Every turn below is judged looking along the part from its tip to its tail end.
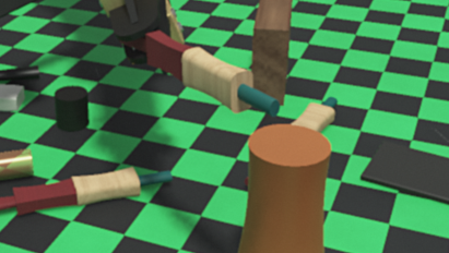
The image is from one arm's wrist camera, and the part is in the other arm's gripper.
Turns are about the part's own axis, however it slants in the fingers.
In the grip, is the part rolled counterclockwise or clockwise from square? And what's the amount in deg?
clockwise, 22°
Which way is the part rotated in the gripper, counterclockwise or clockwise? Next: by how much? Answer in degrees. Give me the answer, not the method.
clockwise, 22°
